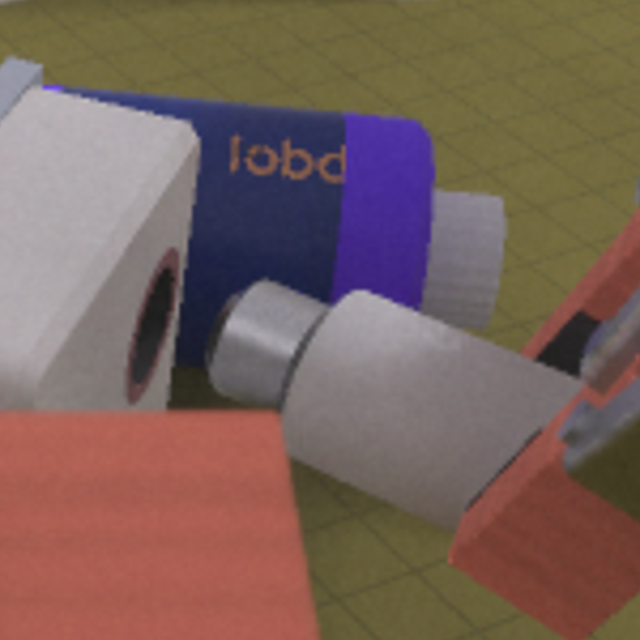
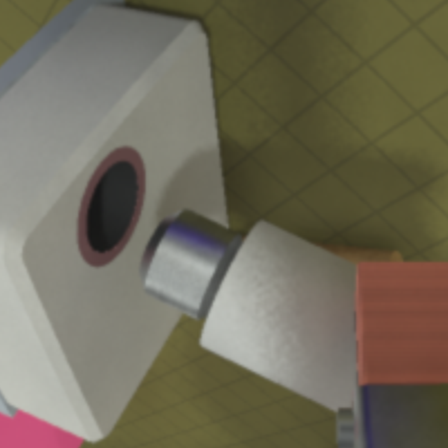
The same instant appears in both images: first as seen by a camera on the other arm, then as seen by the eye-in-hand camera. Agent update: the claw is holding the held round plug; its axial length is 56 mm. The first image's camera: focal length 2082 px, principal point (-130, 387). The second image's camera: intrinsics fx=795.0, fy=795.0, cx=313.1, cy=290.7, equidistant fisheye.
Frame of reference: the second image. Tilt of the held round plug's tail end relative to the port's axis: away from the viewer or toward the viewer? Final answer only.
Away
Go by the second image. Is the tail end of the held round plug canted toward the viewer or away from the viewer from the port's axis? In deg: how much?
12 deg away
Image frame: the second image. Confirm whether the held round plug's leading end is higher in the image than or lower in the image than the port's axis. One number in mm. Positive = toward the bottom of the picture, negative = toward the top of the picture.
3.9
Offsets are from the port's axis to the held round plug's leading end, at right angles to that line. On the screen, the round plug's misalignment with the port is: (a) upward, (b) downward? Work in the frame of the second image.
(b) downward
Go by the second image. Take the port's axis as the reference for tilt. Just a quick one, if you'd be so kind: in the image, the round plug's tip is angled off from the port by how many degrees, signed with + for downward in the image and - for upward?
-8°
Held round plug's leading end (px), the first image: (228, 329)
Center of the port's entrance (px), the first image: (153, 326)
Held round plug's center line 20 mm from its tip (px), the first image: (371, 392)
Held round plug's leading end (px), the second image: (155, 245)
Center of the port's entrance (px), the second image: (113, 207)
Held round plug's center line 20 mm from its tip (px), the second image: (266, 299)
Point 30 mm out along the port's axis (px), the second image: (276, 258)
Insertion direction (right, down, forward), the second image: [-0.92, -0.30, 0.23]
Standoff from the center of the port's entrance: 10.1 mm
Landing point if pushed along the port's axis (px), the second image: (103, 228)
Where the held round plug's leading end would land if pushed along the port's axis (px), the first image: (151, 309)
